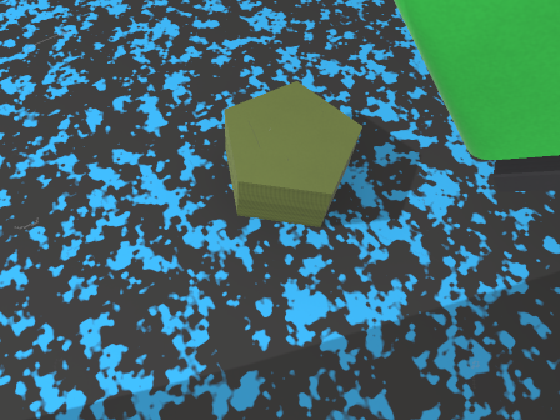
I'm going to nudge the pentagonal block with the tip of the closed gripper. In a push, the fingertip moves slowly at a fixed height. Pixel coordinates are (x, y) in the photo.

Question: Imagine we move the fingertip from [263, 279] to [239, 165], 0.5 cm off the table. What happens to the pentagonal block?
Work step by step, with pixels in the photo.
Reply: In the photo, it goes mostly up.
The center of mass is at [287, 155]. Projected to the push's height, it's at [285, 166].
The push's line passes left of the center of mass.
Pushing up, left of the center of mass, turns it clockwise.
Answer: It slides, and turns clockwise by about 50° (seen from above).
